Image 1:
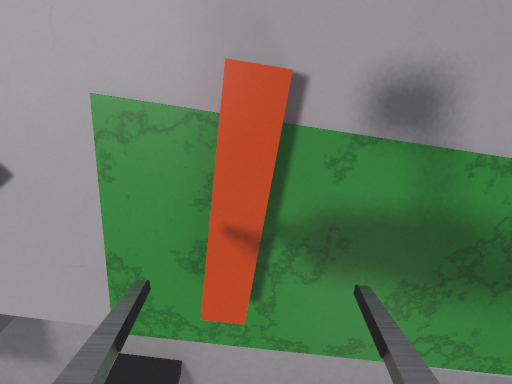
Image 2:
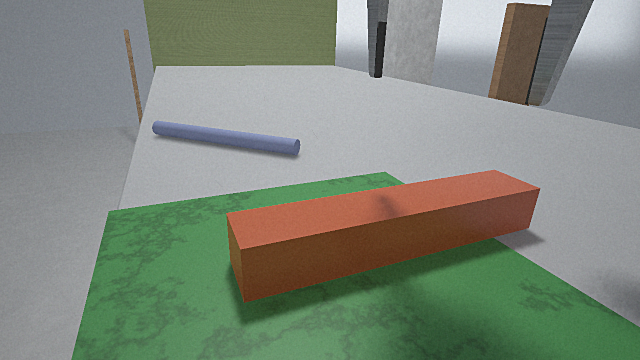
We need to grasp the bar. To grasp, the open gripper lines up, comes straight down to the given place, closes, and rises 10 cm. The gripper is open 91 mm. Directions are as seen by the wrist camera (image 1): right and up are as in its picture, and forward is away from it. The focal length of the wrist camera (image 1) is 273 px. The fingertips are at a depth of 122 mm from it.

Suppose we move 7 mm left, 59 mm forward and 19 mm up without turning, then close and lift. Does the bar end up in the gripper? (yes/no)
no

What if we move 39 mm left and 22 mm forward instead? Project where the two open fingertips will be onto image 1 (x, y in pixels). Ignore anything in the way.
(92, 270) and (265, 274)
